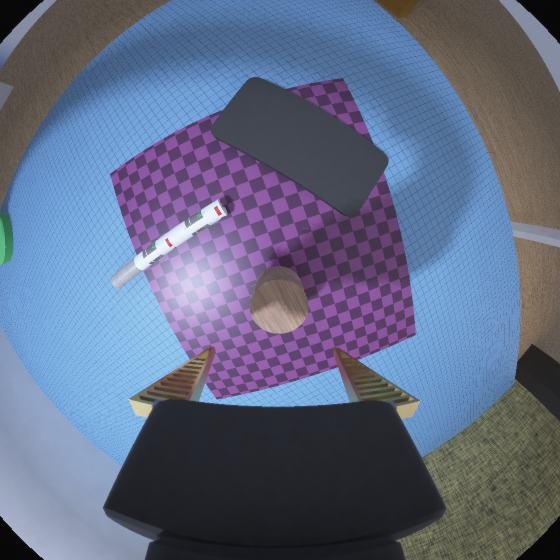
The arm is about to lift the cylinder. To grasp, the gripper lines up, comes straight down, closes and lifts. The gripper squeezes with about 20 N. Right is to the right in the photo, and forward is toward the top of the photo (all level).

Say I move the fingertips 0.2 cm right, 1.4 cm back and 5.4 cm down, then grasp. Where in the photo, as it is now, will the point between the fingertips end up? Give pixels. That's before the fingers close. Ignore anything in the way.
(276, 330)

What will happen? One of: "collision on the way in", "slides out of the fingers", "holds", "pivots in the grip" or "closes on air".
closes on air

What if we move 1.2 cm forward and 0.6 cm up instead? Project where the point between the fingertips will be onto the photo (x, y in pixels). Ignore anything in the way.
(273, 340)

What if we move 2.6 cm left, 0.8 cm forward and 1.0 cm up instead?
(230, 349)
